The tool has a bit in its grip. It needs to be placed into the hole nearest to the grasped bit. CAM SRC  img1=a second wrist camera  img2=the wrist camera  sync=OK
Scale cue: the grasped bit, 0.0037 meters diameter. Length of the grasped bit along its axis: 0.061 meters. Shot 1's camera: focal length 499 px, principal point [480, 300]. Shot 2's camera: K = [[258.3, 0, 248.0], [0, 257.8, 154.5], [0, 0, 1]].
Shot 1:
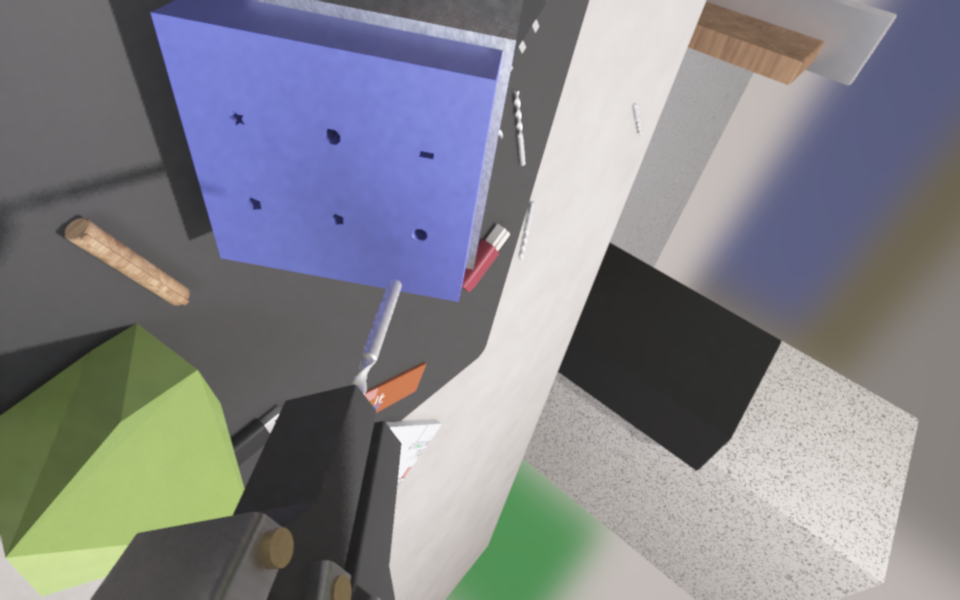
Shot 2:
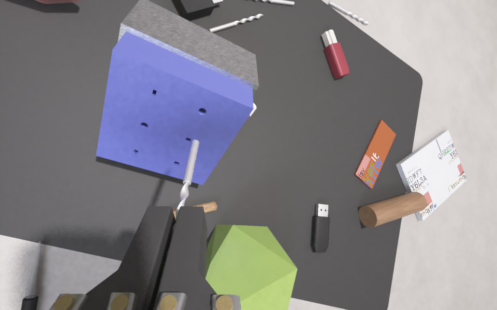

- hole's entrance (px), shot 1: [419, 235]
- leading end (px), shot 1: [395, 283]
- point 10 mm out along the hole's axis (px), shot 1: [413, 255]
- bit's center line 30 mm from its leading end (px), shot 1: [365, 367]
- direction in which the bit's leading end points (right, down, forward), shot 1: [0.10, -0.67, 0.74]
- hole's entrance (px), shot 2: [202, 111]
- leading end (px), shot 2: [195, 141]
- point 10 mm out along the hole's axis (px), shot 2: [200, 122]
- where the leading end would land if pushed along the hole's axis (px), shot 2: [200, 114]
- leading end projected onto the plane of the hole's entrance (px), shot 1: [412, 232]

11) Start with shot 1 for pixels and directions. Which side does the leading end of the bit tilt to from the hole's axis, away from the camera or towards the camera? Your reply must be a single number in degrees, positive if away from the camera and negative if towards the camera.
2
